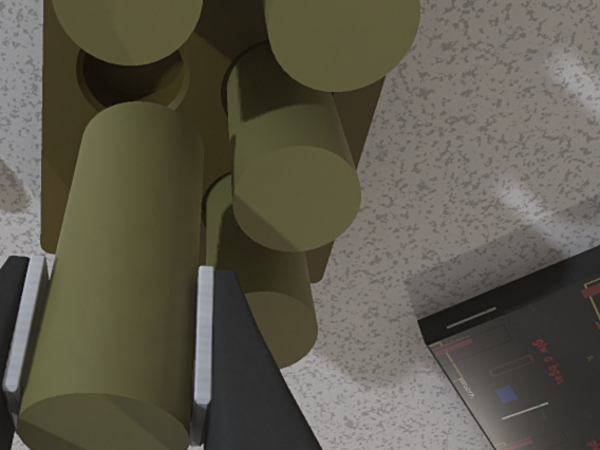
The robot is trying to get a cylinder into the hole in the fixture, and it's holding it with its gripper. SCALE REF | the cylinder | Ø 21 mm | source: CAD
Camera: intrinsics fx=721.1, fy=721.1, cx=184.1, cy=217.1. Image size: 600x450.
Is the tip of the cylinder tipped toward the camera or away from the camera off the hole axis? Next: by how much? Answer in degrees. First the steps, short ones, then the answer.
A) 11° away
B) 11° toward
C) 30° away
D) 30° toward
Tip at (143,150)
50 mm back along its center line: (106,416)
If it were straight, that would be at (111,370)
The difference has a component of 52.6 px away from the camera
At about 5.59 px/mm, that's 52.6 / 5.59 = 9.4 mm
Its tail end leans asin(9.4 / 50) = 11° that way, so its tip points toward the camera
Final answer: B
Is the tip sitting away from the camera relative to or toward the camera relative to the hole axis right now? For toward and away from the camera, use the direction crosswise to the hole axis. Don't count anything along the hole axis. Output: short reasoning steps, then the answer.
Tip at (143,150), hole at (133,73)
Gap along the axis ≈ 31.5 mm
Pushed straight in, it lands at (154,73)
Its miss has a component of 3.9 px toward the camera
Scale that way ≈ 4.46 px/mm
Offset = 3.9 / 4.46 = 0.9 mm
Final answer: Toward
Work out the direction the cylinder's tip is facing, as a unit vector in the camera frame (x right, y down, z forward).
[0.05, -0.72, 0.69]
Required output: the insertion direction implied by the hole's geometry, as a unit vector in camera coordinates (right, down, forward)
[0.03, -0.58, 0.81]
